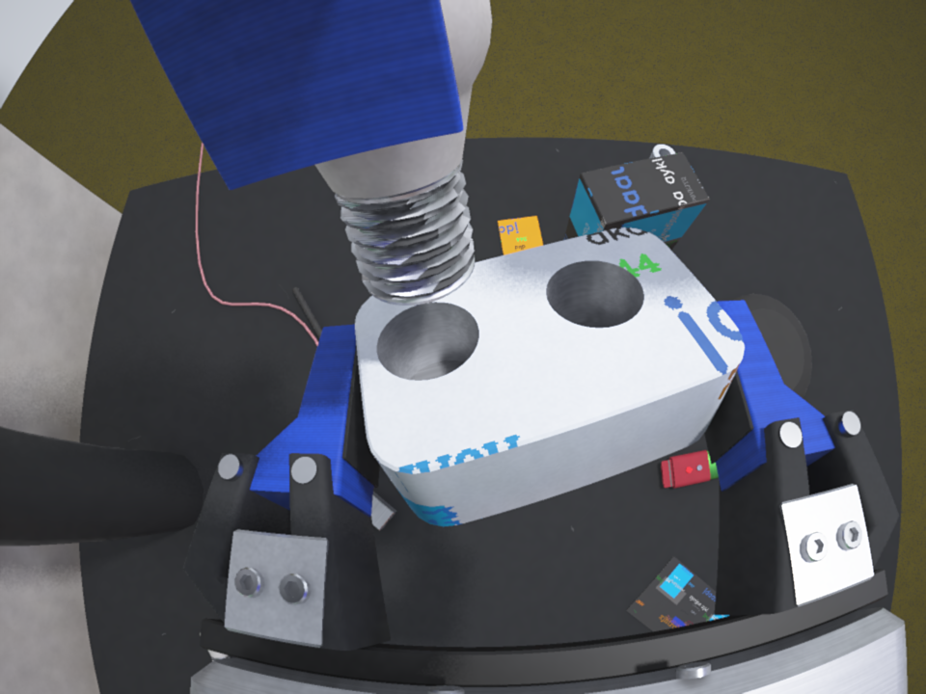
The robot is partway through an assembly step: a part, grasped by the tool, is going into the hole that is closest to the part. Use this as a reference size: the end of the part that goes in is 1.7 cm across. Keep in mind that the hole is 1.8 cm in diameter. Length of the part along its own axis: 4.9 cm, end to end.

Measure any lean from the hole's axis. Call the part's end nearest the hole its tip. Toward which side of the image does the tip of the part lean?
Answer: Left

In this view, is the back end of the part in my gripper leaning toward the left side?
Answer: No

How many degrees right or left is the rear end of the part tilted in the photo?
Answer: 2° right.

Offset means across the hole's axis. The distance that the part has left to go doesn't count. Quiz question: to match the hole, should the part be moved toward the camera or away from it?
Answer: Away from it

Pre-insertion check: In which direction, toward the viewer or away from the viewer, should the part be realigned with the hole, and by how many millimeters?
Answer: Away from the viewer, 0.9 mm

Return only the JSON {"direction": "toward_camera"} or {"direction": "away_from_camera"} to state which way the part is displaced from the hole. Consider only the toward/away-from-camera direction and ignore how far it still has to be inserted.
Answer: {"direction": "toward_camera"}

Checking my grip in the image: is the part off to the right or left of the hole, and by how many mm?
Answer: Right, 1.9 mm

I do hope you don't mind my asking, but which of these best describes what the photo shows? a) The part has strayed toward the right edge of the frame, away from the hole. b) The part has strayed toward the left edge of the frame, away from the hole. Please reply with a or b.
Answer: a
